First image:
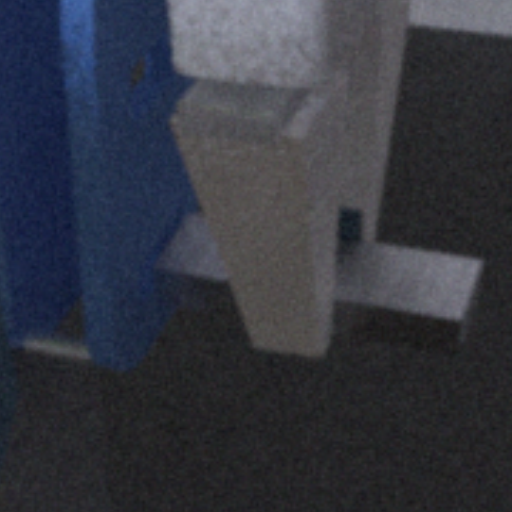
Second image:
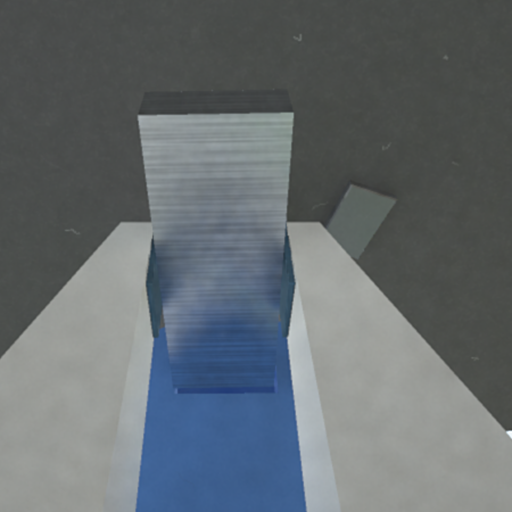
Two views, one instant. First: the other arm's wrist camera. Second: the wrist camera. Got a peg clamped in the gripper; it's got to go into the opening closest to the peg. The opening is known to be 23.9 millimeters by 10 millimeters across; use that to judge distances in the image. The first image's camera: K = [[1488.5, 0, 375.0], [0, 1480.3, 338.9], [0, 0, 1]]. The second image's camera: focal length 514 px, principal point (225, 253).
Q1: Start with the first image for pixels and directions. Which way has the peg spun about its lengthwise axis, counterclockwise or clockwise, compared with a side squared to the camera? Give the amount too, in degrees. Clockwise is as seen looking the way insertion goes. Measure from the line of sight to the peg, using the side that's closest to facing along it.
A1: Counterclockwise, 35°

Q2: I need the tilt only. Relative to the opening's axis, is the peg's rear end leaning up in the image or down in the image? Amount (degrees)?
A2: Up, 1°

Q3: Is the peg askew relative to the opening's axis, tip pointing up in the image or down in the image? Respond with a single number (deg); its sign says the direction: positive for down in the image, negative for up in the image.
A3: 1
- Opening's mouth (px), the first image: (160, 259)
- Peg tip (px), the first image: (172, 257)
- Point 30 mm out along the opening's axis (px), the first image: (293, 285)
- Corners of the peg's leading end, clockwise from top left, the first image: (189, 213), (190, 247), (154, 303), (152, 267)
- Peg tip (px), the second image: (223, 371)
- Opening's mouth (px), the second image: (226, 375)
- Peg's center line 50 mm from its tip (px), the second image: (218, 188)
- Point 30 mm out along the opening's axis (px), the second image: (227, 280)
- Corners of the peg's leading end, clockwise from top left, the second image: (175, 357), (270, 355), (273, 386), (173, 388)
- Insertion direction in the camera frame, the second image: [-0.01, 0.79, 0.62]
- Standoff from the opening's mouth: 2 mm
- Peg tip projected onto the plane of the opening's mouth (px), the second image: (223, 377)
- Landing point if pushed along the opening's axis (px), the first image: (162, 255)

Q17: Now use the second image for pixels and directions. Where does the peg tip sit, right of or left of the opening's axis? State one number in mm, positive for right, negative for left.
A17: -1

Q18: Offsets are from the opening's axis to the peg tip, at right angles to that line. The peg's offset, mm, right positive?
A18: -1 mm
